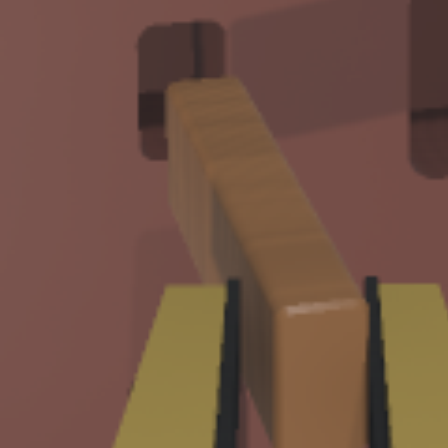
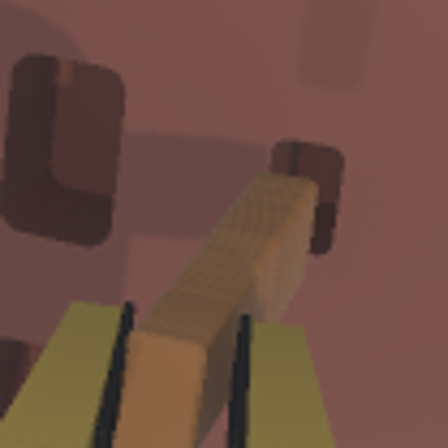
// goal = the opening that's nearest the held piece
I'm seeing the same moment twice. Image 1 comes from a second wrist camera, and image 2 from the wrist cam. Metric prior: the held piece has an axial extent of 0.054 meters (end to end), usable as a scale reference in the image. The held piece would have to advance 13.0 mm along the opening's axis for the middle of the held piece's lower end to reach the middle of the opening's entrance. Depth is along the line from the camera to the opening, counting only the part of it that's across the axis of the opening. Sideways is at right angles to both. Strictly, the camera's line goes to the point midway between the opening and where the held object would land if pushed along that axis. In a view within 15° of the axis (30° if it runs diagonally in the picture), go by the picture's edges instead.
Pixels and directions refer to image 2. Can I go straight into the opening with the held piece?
Yes. It's lined up and straight, so push it straight in.

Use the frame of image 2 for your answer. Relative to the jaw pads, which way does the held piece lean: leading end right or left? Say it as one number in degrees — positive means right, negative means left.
13
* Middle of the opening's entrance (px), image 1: (182, 91)
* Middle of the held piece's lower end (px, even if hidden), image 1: (204, 141)
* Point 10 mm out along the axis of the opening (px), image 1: (199, 124)
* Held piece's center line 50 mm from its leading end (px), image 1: (313, 363)
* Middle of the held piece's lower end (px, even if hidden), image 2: (281, 225)
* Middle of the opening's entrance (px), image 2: (302, 198)
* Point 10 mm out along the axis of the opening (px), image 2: (285, 222)
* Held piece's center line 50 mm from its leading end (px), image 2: (168, 387)
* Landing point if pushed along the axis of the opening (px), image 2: (303, 193)
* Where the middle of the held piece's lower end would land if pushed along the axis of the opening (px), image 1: (182, 96)
